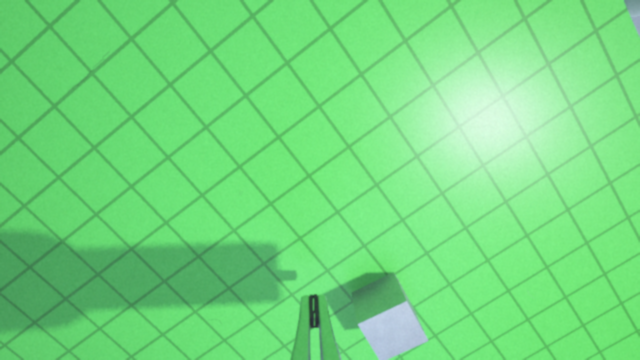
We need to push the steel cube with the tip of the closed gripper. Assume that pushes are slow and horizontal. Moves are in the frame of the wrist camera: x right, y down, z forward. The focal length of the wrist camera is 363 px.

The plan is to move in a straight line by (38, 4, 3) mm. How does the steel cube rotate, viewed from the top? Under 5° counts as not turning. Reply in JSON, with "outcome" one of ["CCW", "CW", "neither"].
{"outcome": "CW"}
